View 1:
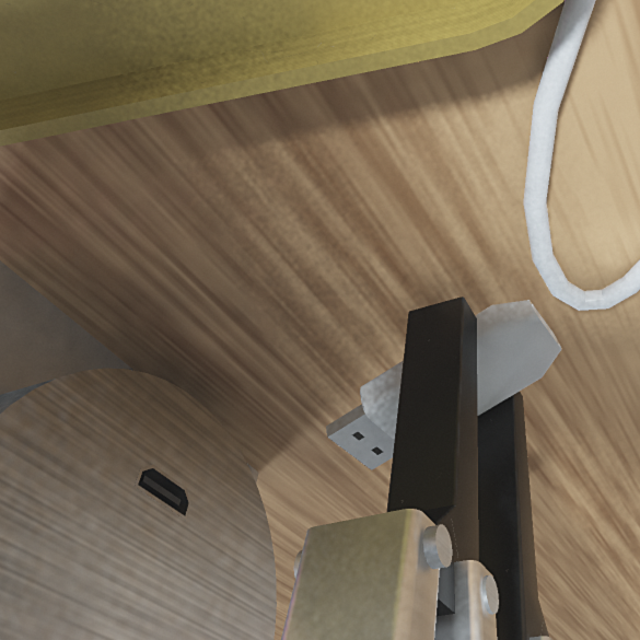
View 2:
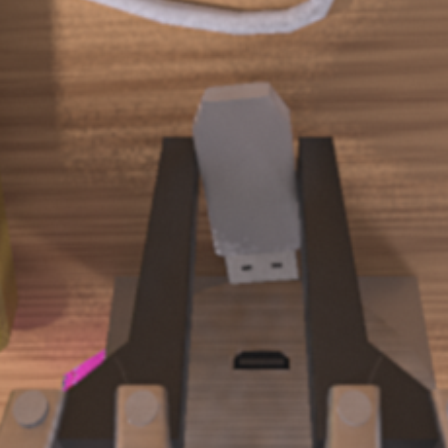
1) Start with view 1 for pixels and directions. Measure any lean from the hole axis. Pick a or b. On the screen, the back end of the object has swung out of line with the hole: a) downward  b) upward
b

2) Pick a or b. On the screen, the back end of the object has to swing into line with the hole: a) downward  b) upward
a

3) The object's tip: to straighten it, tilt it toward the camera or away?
Away, by 4°.

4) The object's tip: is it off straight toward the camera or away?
Toward, by 4°.

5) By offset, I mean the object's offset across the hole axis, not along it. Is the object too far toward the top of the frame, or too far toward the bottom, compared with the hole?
Too far toward the top

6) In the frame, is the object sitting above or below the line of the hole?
Above

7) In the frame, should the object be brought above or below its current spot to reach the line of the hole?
Below
